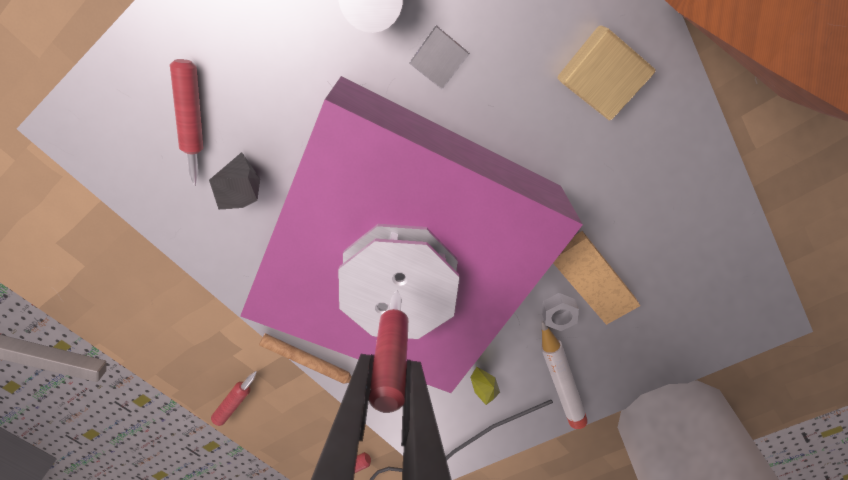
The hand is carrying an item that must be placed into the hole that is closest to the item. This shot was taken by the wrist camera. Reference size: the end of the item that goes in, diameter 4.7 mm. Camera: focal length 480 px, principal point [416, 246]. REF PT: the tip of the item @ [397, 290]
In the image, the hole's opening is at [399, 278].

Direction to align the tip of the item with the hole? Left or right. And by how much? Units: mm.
right, 0.7 mm

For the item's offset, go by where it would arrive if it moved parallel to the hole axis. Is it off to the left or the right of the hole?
left

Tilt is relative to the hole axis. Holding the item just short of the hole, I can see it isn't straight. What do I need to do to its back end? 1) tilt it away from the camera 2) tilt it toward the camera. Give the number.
1

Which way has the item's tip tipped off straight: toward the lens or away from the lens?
Away from the lens, by 3°.

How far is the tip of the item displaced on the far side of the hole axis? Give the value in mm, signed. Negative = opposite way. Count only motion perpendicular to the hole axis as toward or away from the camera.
-3.7

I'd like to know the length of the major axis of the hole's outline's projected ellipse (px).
11 px

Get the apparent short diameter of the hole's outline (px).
9 px

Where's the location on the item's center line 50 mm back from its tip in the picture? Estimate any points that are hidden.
[389, 373]

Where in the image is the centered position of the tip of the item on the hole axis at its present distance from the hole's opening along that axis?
[398, 297]

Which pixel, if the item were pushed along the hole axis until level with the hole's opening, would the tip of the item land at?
[398, 272]

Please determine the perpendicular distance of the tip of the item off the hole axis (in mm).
3.8 mm
